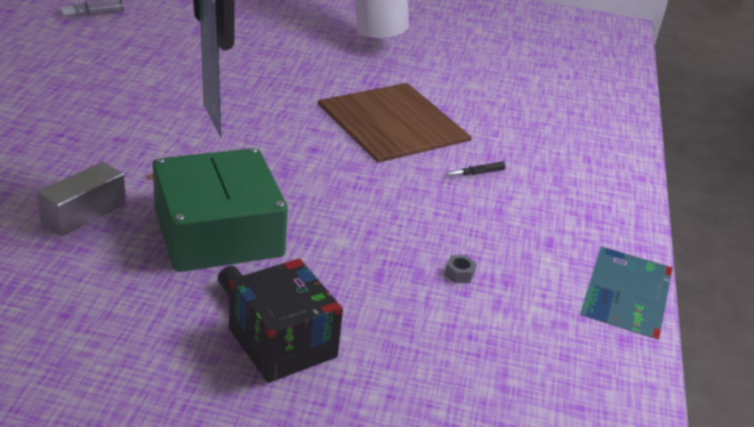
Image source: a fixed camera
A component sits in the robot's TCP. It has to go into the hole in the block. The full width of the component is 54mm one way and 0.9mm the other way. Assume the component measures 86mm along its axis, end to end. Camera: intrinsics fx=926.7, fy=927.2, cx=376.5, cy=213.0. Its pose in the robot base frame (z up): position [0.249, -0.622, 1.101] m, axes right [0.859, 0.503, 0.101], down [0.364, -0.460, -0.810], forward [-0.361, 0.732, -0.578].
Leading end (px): (212, 120)

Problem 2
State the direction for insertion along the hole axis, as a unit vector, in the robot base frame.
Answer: [0.00, 0.00, -1.00]
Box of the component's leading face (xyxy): [203, 105, 220, 136]
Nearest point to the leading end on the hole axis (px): (219, 121)

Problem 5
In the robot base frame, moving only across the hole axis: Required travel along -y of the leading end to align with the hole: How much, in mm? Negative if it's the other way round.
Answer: -2.5
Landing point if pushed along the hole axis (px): (212, 176)

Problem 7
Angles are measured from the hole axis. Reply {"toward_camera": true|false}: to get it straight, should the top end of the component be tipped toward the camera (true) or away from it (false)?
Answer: {"toward_camera": true}

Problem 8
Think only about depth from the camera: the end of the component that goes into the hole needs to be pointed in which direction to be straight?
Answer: Away from the camera

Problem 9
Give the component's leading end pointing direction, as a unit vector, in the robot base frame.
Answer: [0.09, -0.06, -0.99]
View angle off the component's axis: 66°
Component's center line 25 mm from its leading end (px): (210, 85)

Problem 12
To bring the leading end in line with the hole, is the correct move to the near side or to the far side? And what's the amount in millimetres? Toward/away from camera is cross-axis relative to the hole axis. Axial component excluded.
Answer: 0.8 mm to the near side
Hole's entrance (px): (219, 177)

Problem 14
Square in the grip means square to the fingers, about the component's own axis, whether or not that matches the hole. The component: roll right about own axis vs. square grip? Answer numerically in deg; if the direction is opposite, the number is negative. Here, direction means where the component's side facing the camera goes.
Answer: -3

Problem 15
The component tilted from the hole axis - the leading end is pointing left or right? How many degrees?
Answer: 2° right

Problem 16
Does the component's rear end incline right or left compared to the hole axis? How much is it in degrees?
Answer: 2° left
